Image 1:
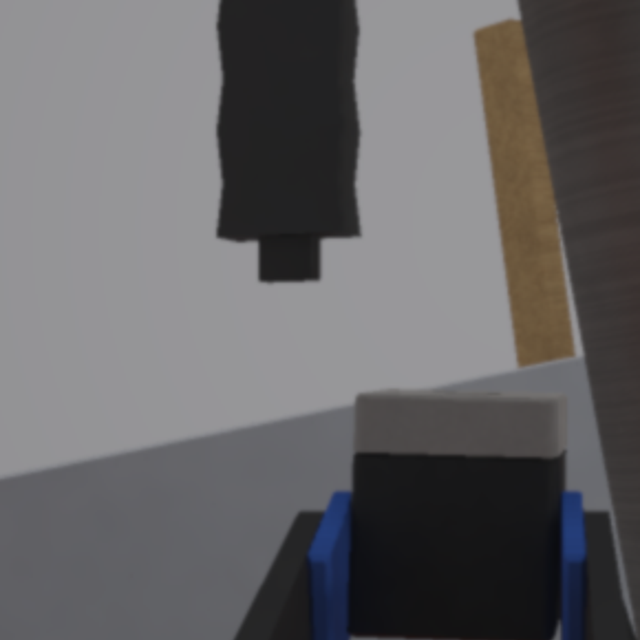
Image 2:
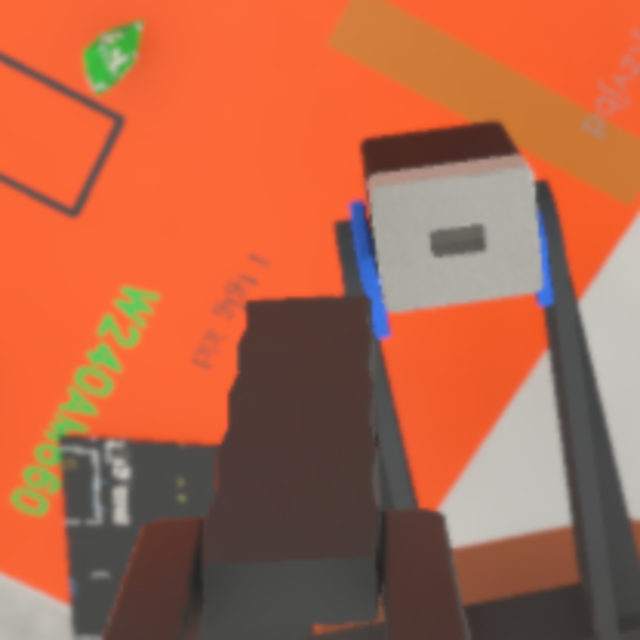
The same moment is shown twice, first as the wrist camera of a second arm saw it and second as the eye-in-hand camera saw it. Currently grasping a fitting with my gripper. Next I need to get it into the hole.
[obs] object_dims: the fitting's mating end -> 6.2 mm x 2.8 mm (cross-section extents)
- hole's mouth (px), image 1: [466, 393]
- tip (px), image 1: [289, 281]
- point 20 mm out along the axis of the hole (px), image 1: [471, 207]
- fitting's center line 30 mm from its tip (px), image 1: [288, 10]
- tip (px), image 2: [310, 306]
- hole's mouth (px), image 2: [458, 241]
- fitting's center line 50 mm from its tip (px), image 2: [293, 542]
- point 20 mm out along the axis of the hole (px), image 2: [481, 302]
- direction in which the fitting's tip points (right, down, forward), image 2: [-0.02, -0.28, 0.96]
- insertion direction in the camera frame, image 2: [-0.07, -0.28, 0.96]
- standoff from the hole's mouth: 11.5 mm
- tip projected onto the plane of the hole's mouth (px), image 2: [308, 271]
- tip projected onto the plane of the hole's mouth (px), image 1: [285, 389]
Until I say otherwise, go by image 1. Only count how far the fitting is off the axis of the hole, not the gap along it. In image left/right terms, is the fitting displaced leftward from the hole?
Yes
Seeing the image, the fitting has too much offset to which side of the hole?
The left
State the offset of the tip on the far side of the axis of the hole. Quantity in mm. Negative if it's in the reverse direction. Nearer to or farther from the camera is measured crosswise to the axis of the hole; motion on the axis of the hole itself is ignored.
2.8
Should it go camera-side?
Yes.
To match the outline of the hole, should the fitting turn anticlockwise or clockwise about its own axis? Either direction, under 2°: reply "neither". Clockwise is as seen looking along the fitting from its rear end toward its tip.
anticlockwise
